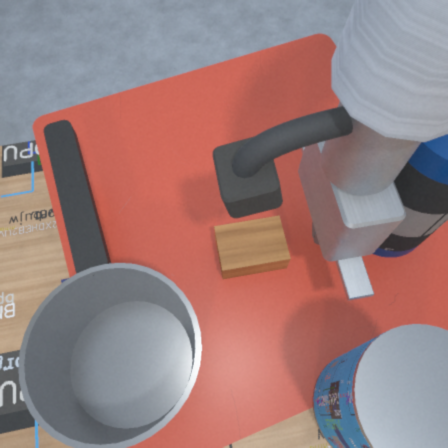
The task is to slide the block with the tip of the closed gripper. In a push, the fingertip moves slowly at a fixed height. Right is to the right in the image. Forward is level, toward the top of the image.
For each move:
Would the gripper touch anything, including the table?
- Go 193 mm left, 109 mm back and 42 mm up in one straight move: Yes.
